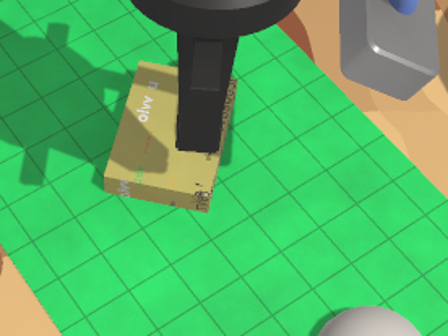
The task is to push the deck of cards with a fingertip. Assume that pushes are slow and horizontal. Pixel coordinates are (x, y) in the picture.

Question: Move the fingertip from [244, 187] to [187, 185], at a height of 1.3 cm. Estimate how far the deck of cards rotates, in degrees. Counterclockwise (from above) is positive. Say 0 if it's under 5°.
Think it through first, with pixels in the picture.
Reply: In the picture, it goes mostly left.
The center of mass is at [172, 134].
The push's line passes below the center of mass.
Pushing left, below the center of mass, turns it clockwise.
Answer: -23
